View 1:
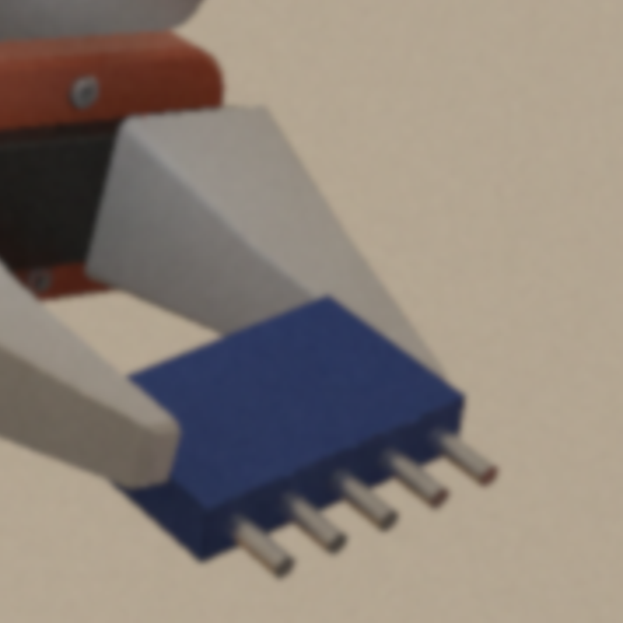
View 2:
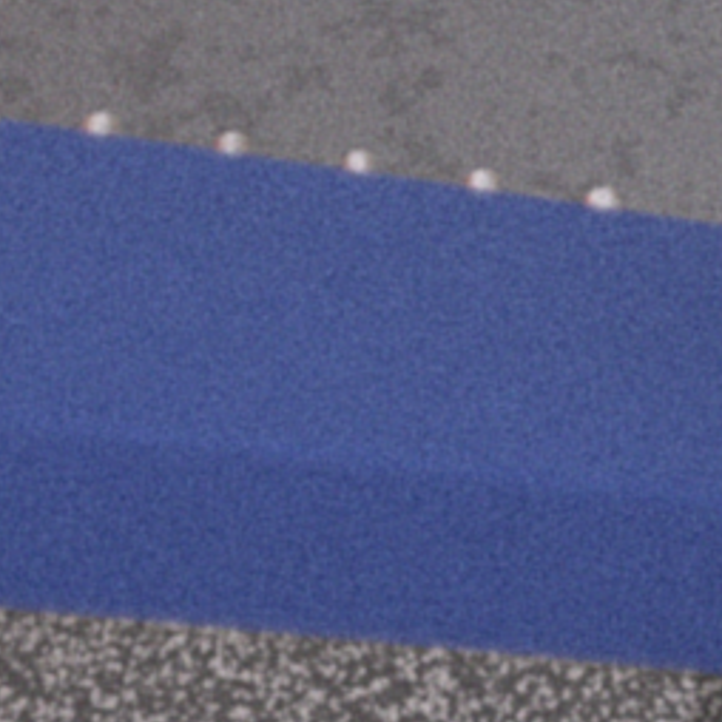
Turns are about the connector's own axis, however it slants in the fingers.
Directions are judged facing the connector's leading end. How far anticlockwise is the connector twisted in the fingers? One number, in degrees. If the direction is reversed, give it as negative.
14
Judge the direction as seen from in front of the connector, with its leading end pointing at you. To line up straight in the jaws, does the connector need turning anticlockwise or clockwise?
Clockwise
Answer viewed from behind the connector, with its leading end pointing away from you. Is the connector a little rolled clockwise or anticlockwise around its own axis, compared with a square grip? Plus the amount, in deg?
Clockwise, 14°
